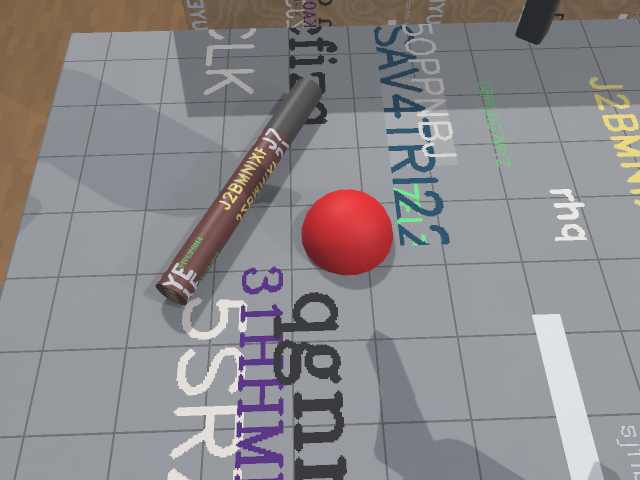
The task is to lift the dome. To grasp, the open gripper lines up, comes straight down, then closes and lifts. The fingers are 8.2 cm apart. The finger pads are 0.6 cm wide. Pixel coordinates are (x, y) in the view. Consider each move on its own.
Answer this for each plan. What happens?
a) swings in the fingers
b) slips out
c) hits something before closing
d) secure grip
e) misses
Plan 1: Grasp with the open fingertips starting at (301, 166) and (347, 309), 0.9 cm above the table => b
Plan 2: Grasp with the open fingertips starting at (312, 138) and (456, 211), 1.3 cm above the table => e
